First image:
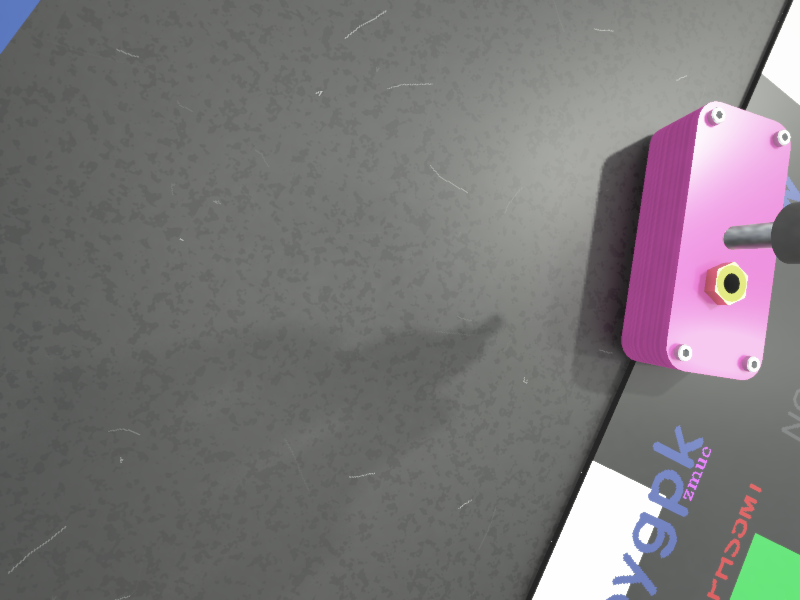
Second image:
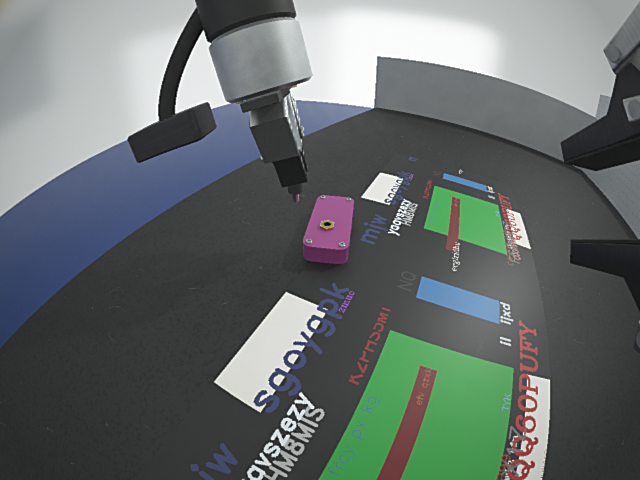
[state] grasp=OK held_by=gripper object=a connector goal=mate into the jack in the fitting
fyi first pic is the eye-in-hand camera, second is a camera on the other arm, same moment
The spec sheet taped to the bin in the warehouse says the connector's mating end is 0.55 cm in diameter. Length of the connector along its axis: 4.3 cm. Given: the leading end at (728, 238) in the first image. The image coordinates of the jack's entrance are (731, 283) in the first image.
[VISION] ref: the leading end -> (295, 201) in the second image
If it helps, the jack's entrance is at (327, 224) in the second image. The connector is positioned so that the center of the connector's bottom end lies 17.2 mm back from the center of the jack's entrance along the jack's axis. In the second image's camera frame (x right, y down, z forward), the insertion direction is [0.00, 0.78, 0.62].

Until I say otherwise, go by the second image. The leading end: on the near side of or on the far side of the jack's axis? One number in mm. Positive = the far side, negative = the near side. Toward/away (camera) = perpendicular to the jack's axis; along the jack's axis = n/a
10.4

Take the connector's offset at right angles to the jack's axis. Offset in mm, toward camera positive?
-10.4 mm

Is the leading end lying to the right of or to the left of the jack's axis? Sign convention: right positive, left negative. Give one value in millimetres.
-26.7

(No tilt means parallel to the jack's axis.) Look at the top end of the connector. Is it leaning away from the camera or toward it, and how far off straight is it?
Toward the camera, 6 degrees

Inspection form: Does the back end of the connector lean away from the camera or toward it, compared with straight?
The back end leans 6° toward the camera.
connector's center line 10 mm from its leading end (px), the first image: (787, 233)
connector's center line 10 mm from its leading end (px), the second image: (295, 191)
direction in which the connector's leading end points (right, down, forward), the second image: [-0.01, 0.72, 0.70]
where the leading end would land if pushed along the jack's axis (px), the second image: (296, 218)
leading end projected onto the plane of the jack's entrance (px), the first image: (657, 249)
